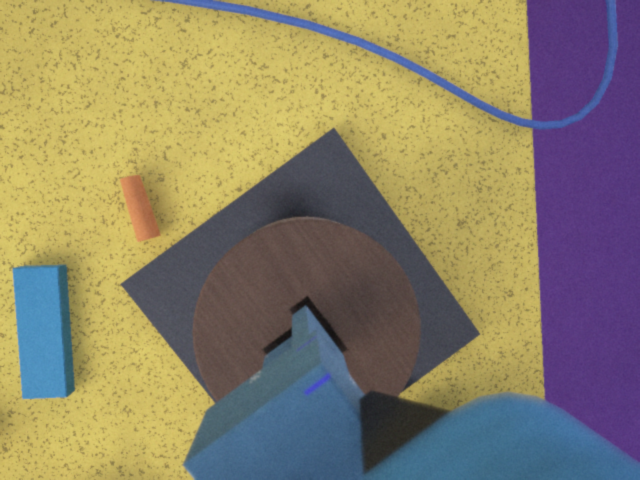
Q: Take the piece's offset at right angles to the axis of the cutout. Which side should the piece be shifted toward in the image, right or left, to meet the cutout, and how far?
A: Right, 0.9 mm

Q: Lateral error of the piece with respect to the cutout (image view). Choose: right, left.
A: Left
